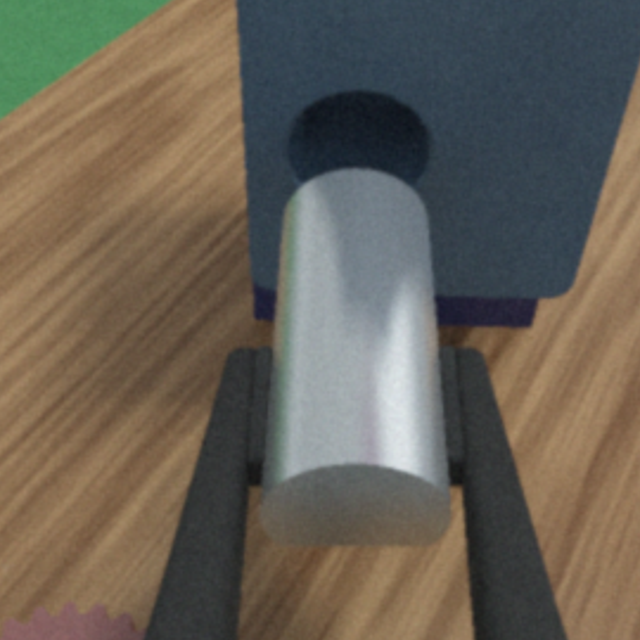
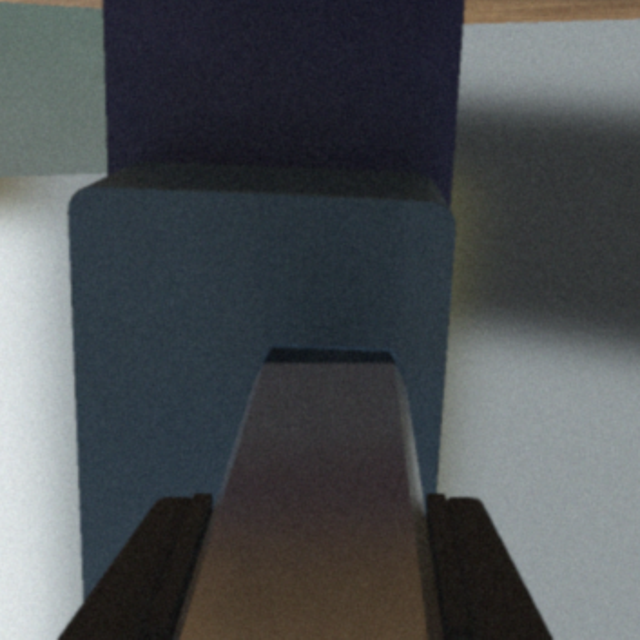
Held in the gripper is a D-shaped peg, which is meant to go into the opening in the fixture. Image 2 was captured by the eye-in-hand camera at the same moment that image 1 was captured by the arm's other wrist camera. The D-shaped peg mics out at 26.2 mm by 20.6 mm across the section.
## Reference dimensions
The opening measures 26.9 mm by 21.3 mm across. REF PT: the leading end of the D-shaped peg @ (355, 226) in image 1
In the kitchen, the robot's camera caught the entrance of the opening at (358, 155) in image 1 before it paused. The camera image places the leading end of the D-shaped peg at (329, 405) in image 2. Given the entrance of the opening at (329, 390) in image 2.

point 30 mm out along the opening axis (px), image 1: (358, 264)
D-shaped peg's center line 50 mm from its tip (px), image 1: (355, 455)
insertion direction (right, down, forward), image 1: [0.00, -0.72, 0.69]
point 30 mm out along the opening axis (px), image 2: (321, 482)
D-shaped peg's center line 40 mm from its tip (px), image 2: (315, 576)
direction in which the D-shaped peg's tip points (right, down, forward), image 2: [0.00, -0.20, 0.98]
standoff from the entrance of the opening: 15 mm
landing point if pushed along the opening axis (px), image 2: (332, 367)
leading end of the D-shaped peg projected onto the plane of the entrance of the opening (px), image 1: (355, 174)
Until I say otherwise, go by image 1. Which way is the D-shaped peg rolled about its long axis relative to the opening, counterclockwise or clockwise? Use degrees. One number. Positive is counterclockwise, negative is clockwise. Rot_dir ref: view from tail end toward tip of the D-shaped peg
2.5
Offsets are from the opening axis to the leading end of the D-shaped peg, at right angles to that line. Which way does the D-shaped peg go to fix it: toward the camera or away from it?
Toward the camera, 5 mm.
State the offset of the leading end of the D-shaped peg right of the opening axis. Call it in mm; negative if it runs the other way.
-1
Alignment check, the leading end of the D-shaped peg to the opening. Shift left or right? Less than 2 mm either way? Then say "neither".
neither
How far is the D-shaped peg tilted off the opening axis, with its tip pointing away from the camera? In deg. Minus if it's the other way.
0.0
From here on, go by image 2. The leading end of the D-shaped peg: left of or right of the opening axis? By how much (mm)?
0 mm
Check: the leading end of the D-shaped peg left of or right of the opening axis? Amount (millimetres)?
0 mm
